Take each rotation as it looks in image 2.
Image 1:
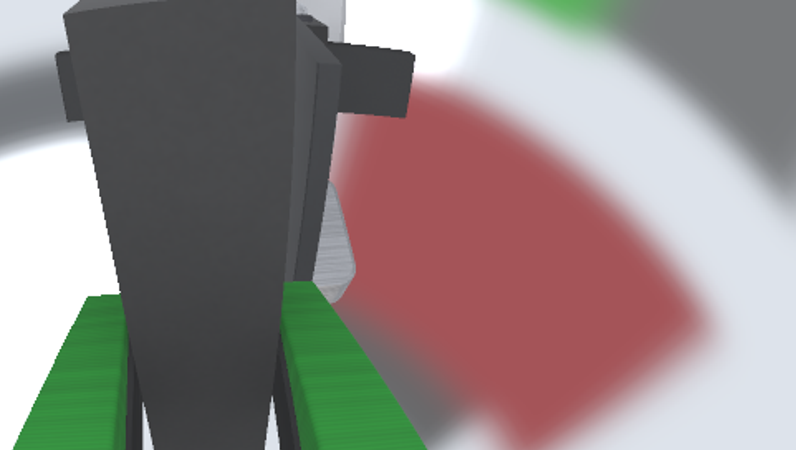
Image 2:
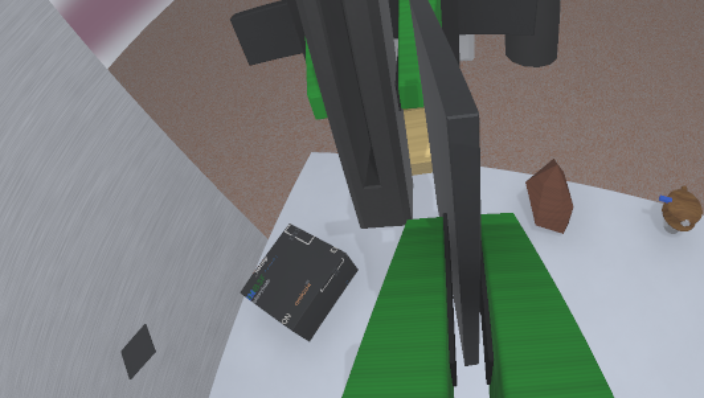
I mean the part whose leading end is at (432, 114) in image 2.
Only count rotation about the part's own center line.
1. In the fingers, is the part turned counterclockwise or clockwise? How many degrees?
0°
